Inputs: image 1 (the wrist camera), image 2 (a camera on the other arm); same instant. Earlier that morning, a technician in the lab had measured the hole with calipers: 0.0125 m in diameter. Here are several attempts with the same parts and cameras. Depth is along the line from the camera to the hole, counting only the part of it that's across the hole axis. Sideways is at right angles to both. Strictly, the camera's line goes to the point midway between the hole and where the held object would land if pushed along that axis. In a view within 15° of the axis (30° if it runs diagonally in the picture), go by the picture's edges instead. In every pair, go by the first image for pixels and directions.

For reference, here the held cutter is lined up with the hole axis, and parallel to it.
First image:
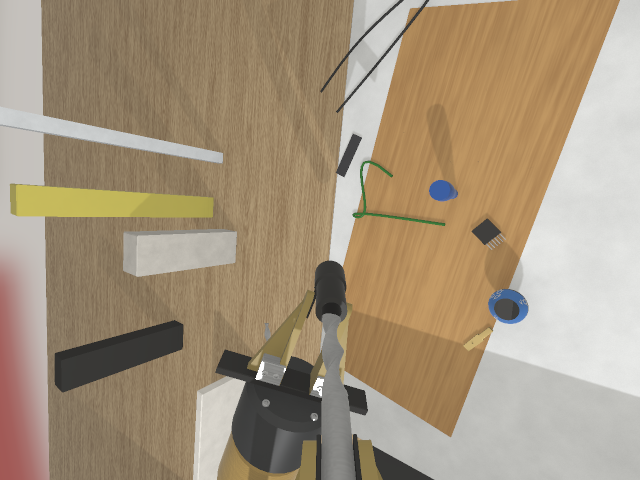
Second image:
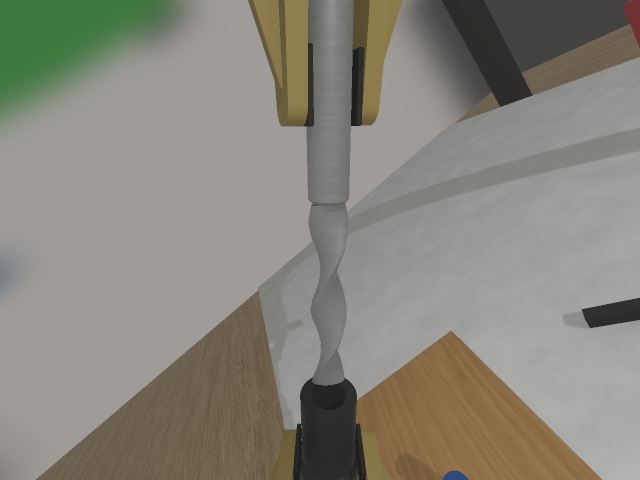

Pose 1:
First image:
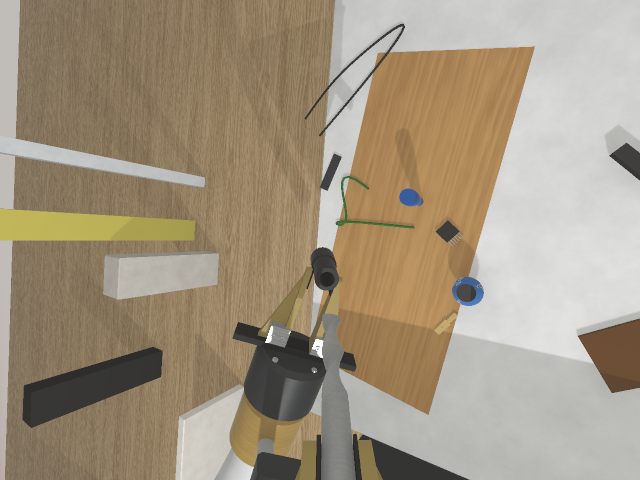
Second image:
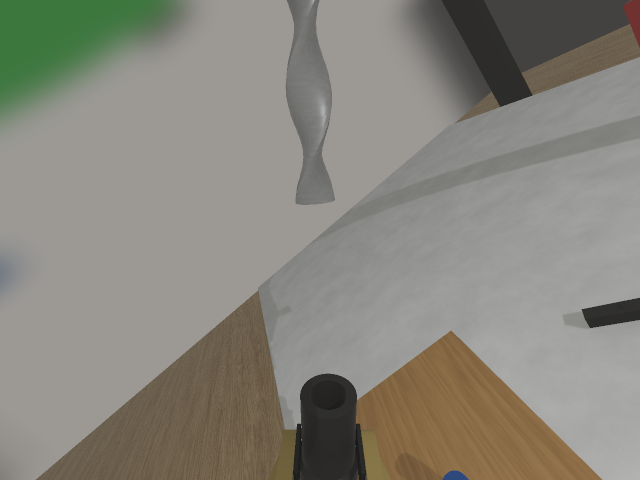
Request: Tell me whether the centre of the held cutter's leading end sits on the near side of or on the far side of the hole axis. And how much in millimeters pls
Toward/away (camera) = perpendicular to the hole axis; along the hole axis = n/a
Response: Near side, 4 mm
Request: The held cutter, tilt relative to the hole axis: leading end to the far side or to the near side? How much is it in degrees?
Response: Near side, 4°
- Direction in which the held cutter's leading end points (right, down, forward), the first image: [0.01, -0.34, 0.94]

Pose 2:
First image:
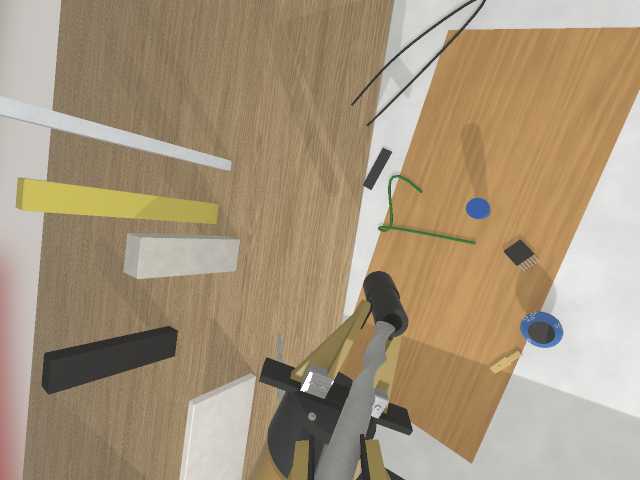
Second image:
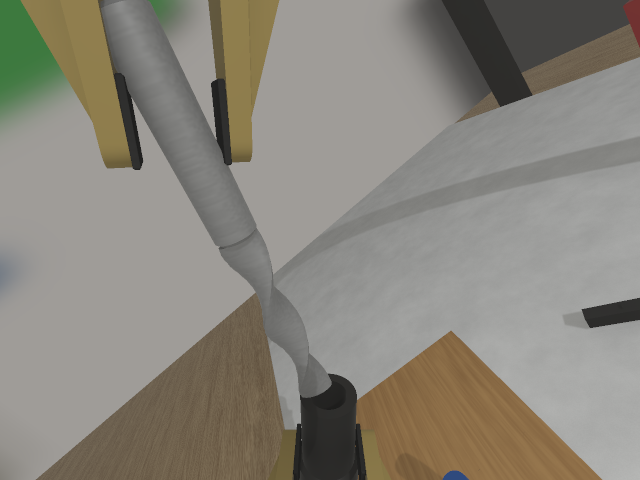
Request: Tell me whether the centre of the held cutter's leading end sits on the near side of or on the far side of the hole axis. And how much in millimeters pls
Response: Near side, 2 mm
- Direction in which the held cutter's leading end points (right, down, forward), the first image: [0.36, -0.29, 0.89]

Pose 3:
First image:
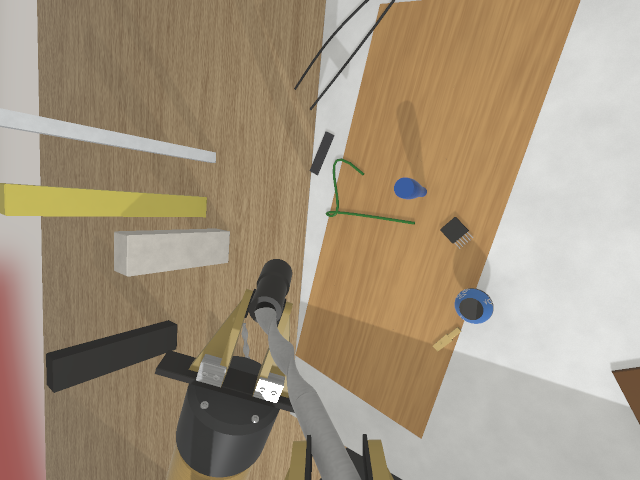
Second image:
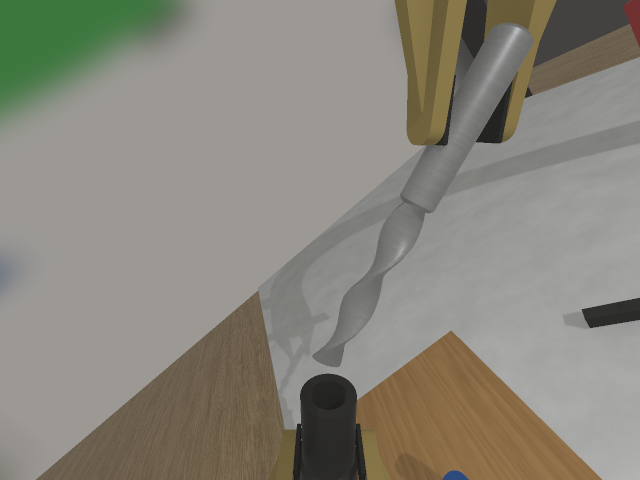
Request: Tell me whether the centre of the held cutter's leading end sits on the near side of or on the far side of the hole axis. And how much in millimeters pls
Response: Near side, 6 mm
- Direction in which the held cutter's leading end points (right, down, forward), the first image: [-0.41, -0.41, 0.81]

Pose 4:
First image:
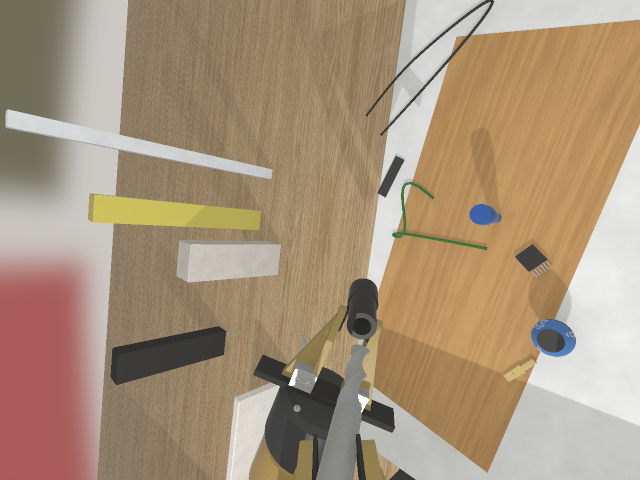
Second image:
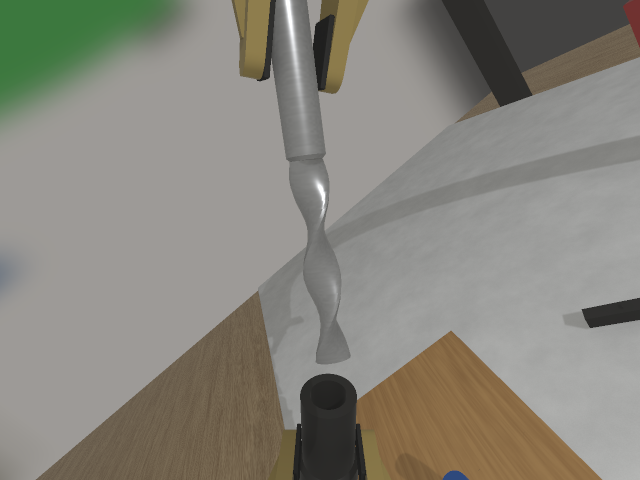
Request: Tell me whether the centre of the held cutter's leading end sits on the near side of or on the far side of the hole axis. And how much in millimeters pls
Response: Far side, 4 mm
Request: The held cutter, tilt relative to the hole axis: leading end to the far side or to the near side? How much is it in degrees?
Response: Far side, 11°
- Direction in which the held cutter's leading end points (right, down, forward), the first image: [0.21, -0.09, 0.97]

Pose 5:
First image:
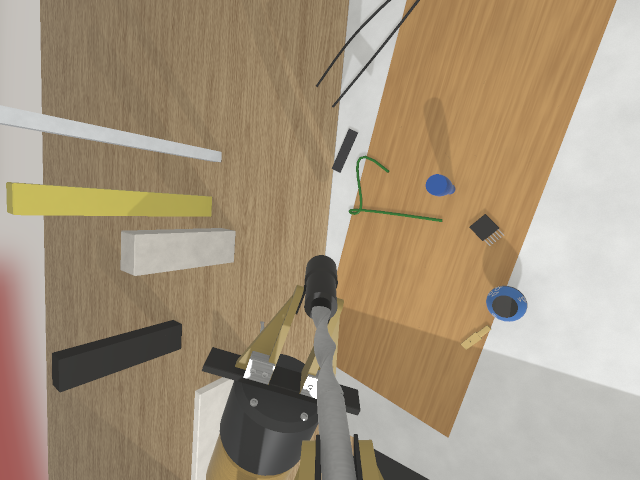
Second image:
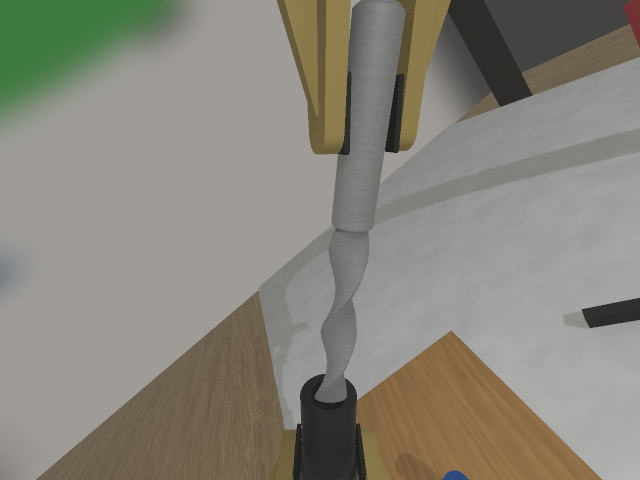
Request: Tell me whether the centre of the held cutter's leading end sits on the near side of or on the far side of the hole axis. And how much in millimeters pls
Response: Far side, 2 mm
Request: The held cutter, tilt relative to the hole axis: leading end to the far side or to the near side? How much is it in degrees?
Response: Near side, 4°
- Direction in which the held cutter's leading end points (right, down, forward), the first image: [-0.06, -0.40, 0.92]
